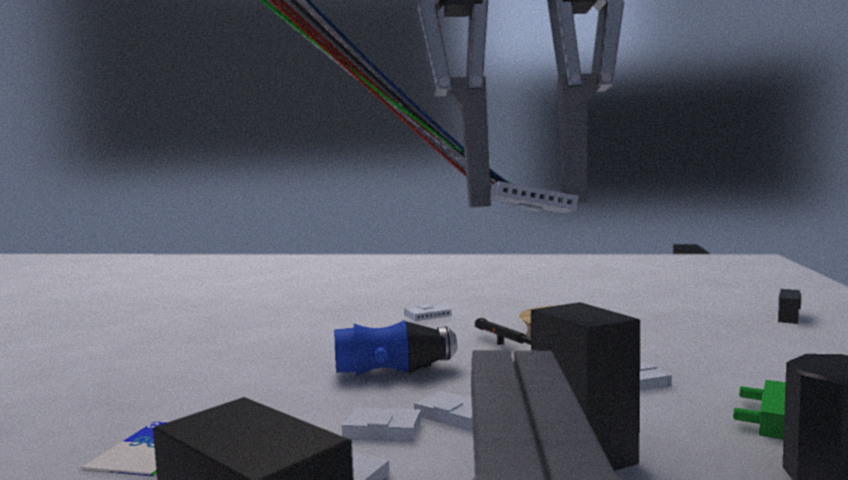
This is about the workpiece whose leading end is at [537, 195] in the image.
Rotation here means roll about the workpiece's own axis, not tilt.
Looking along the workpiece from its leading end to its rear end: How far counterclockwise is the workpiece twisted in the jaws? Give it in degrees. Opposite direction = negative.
-12
